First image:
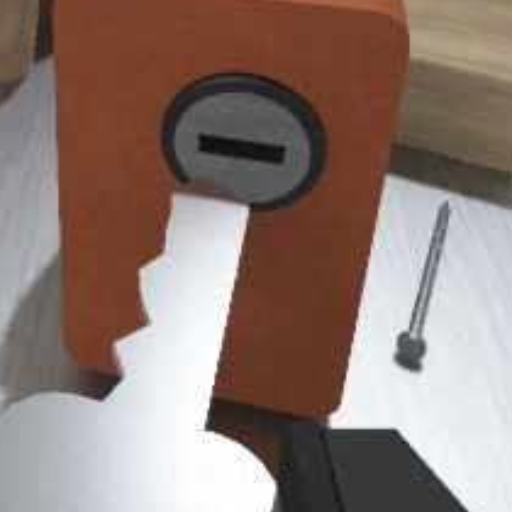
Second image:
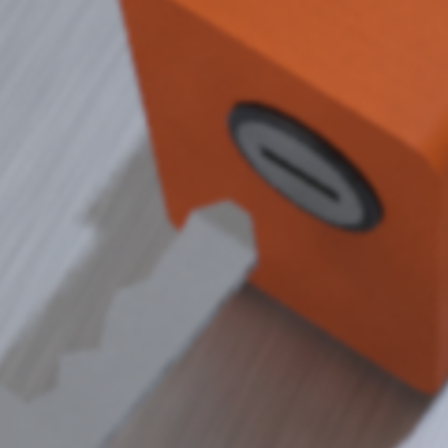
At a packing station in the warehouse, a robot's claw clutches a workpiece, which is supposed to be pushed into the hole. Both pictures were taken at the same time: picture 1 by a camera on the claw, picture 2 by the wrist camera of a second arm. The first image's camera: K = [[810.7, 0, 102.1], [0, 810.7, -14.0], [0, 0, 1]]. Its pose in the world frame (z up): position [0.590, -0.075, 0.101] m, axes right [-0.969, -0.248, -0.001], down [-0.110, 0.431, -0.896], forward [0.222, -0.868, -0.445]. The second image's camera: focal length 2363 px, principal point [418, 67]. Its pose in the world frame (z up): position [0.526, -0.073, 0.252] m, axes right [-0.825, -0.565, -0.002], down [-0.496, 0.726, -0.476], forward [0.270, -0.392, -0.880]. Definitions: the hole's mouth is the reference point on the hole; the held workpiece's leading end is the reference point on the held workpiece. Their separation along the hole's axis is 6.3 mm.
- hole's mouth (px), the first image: [240, 149]
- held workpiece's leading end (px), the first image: [209, 186]
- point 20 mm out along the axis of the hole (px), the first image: [218, 285]
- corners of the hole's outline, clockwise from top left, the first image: [199, 133], [285, 146], [283, 164], [197, 151]
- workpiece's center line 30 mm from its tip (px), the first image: [135, 460]
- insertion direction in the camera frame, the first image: [0.25, -0.43, 0.87]
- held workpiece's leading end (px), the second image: [240, 211]
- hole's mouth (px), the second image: [299, 173]
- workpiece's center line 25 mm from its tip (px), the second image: [72, 411]
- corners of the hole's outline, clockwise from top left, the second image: [260, 143], [338, 192], [339, 203], [261, 154]
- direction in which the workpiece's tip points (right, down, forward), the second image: [0.60, -0.72, 0.33]
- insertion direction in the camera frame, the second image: [0.56, -0.73, 0.39]
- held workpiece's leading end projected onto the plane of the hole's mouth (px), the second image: [278, 163]
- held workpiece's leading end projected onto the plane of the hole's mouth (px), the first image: [217, 150]

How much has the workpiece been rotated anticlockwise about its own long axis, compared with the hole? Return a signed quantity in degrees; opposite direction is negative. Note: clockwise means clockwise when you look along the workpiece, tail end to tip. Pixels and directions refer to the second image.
0

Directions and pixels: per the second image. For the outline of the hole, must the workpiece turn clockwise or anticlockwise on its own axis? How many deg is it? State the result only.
0°

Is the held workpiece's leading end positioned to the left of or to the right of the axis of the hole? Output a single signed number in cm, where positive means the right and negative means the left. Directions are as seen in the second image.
-0.22

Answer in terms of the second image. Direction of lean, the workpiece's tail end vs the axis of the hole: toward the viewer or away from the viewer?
away

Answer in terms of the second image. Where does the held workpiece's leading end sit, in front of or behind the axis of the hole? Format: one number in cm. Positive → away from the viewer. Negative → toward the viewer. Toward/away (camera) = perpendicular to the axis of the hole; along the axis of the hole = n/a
0.14

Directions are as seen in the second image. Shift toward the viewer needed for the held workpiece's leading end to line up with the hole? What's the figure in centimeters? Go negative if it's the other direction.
0.14

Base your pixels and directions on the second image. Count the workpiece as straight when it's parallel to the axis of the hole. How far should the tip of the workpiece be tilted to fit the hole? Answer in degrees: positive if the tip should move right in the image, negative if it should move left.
-2°
